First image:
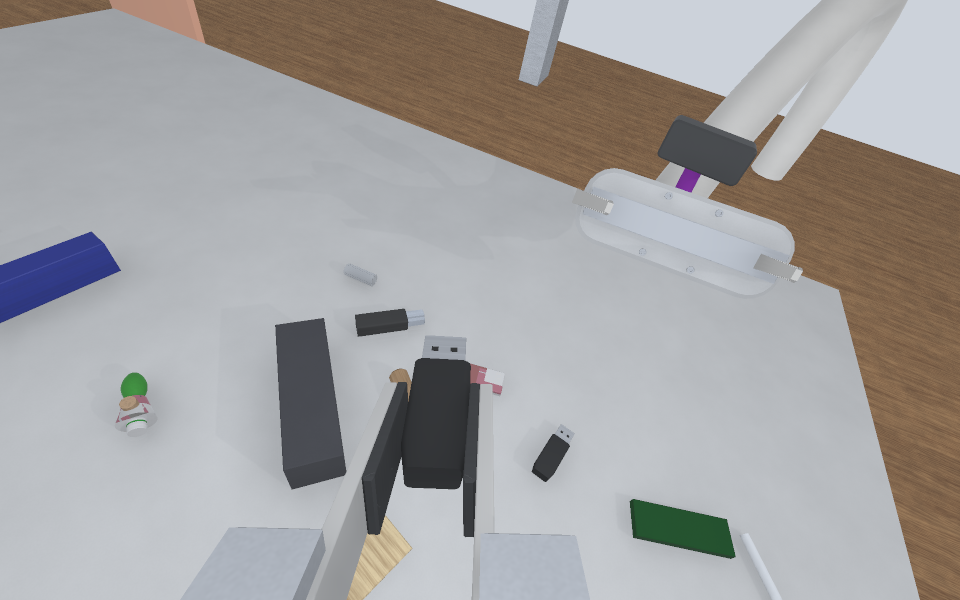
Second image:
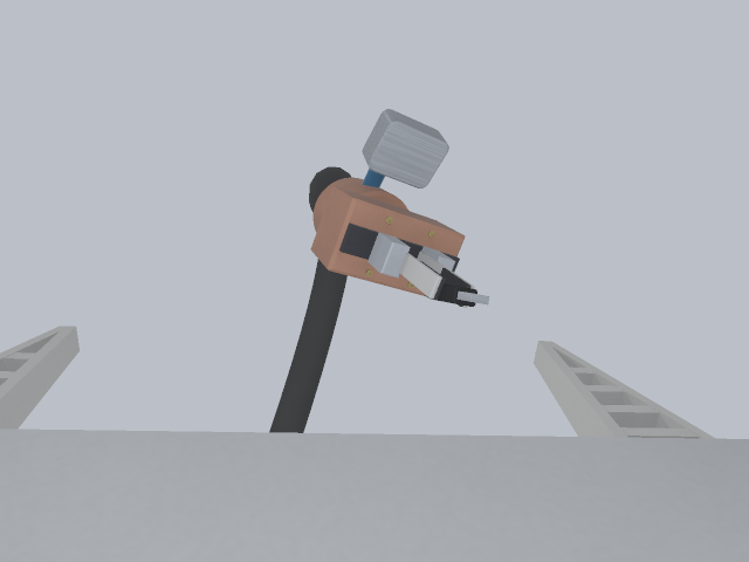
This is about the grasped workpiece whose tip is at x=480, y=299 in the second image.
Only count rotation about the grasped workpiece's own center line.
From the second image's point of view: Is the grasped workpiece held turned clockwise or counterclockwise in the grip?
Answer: counterclockwise
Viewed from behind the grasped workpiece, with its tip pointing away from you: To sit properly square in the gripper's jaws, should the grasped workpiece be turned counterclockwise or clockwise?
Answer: counterclockwise
